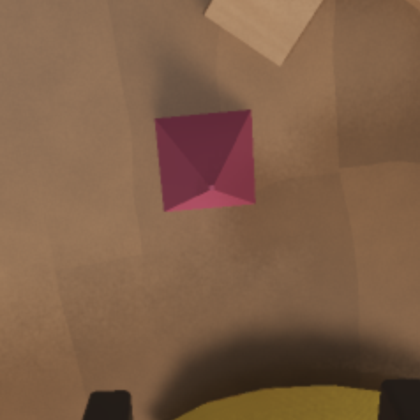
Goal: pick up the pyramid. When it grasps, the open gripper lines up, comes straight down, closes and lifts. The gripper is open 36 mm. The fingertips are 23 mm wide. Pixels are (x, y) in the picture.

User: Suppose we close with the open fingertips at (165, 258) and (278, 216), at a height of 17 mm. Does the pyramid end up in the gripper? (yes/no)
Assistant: no
